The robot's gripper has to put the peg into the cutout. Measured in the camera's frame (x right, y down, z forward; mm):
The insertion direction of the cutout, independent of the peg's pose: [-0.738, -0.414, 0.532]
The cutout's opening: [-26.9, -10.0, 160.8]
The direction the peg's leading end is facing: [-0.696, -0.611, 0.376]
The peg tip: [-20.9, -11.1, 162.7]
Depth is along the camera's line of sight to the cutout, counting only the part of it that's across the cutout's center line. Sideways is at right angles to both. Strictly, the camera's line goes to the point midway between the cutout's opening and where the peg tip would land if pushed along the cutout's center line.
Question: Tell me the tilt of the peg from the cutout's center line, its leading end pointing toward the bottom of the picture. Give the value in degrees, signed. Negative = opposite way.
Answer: -10.9
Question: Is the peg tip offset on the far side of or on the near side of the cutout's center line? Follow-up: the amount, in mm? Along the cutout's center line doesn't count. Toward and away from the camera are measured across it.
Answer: 4 mm to the far side
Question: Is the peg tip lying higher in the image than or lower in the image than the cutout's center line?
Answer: Higher
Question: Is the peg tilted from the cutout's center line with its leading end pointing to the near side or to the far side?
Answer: Near side
